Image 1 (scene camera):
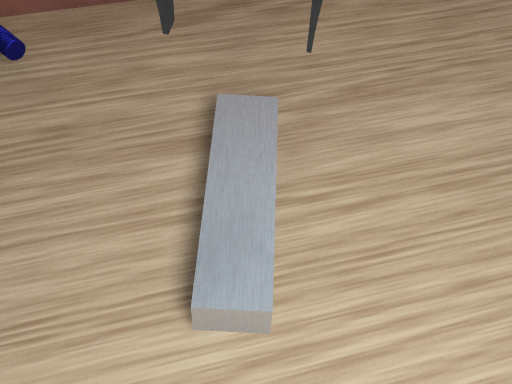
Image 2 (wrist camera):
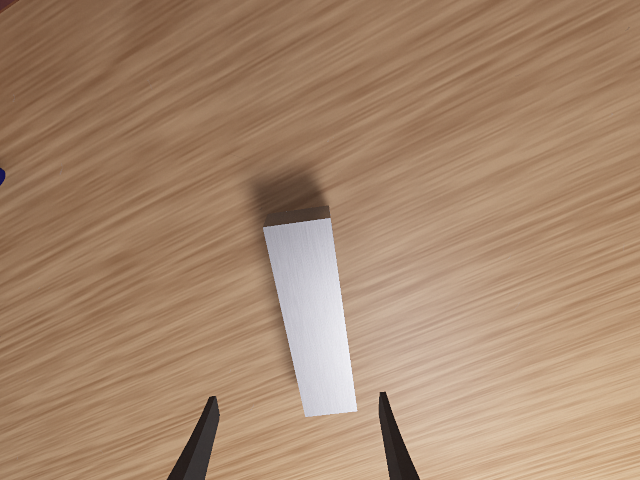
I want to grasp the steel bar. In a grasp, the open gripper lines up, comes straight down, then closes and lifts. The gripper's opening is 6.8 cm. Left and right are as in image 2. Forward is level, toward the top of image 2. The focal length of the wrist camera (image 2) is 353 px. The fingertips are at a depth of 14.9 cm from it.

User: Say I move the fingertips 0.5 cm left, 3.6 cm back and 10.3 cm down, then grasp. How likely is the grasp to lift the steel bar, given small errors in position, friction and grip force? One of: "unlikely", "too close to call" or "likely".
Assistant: too close to call

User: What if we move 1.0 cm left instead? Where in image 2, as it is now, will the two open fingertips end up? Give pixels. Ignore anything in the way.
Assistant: [194, 405] and [355, 401]

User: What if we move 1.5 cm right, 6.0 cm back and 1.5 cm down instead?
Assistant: [266, 463] and [394, 459]
